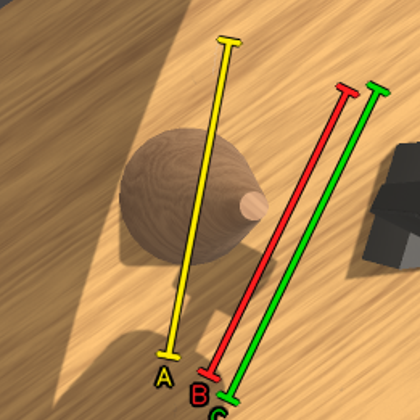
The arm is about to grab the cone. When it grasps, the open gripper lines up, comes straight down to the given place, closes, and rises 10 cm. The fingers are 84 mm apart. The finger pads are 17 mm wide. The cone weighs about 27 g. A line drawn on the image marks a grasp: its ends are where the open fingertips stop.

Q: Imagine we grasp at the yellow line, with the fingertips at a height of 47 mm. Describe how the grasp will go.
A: It's held firmly, and lifts cleanly.
